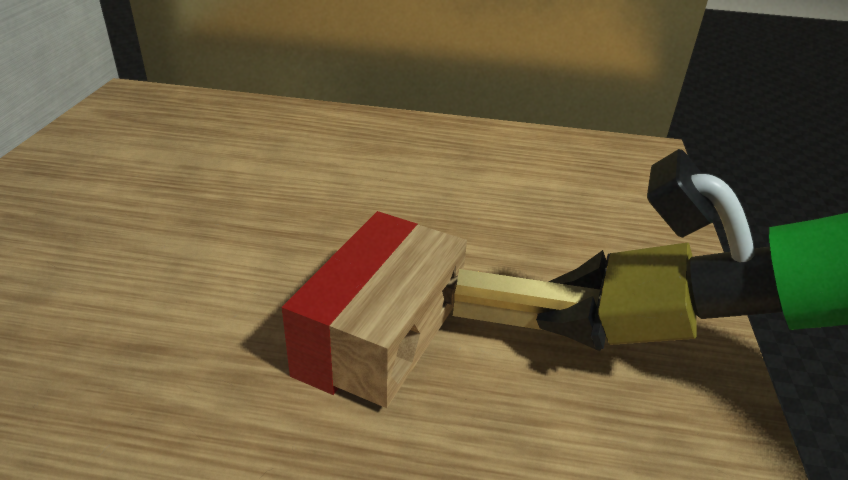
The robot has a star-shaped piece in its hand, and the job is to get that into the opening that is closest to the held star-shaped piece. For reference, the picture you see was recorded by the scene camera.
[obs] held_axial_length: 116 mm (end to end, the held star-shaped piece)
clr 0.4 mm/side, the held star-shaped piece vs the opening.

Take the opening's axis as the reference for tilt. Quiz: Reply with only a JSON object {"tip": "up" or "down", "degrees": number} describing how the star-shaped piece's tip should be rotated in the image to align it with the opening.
{"tip": "up", "degrees": 10}
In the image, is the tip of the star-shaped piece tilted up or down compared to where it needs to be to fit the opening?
down
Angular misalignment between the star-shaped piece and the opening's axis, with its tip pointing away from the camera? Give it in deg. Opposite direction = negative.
-11
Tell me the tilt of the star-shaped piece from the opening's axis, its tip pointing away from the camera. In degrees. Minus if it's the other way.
-11
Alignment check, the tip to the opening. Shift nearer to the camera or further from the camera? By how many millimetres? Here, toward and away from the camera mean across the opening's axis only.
Unclear from this view: probably between 4.0 mm nearer and 9.0 mm further. I'd look again from closer, or from another side.
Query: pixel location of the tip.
(456, 291)
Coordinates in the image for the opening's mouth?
(450, 290)
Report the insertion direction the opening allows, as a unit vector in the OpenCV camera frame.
[-0.90, -0.29, 0.32]
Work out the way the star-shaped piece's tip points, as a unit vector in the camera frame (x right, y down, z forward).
[-0.98, -0.14, 0.12]
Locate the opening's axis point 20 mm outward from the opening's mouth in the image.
(473, 298)
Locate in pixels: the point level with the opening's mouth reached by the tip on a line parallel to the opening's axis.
(450, 289)
